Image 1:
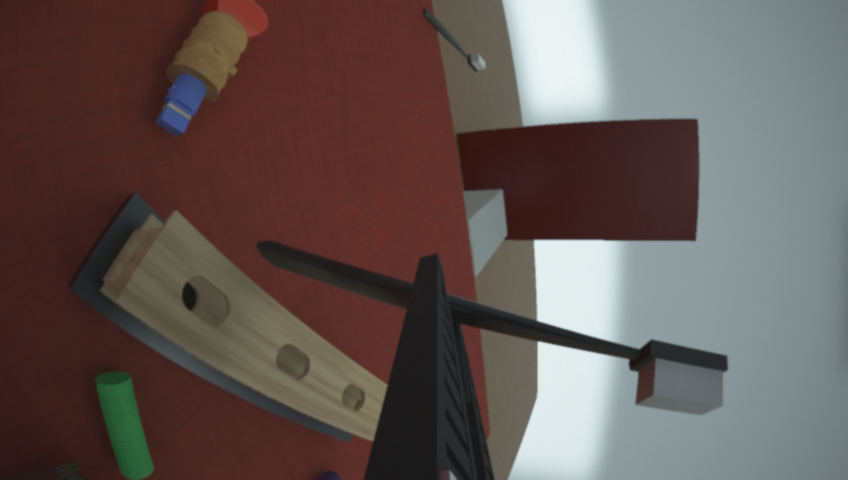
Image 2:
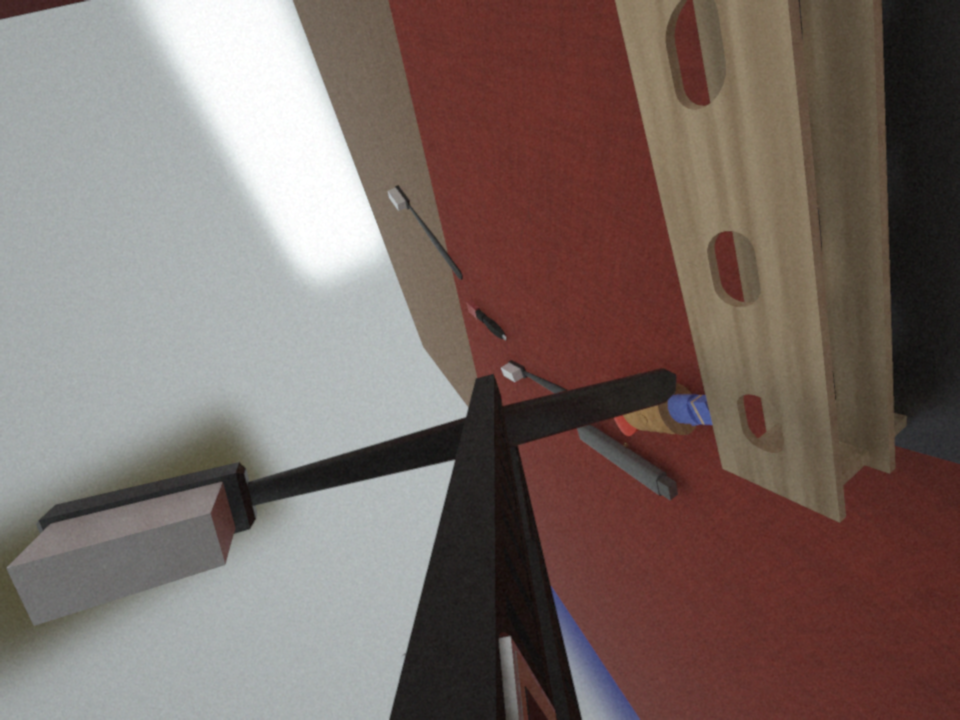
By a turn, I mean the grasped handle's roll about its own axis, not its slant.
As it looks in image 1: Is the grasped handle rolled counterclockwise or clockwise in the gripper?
counterclockwise
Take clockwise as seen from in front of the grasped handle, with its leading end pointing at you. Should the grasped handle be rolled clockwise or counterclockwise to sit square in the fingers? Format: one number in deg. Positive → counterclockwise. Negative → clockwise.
12
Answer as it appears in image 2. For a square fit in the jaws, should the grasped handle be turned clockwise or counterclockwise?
clockwise
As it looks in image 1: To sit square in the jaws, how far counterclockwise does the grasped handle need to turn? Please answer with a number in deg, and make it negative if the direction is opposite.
-12
